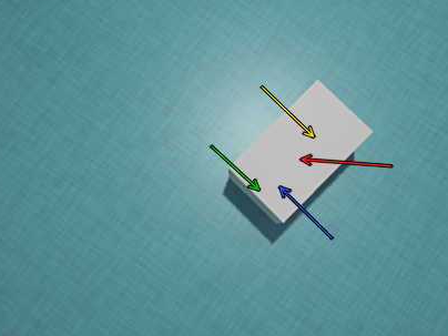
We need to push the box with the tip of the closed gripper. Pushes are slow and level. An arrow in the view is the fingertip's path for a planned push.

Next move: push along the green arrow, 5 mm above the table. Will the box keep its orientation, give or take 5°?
No
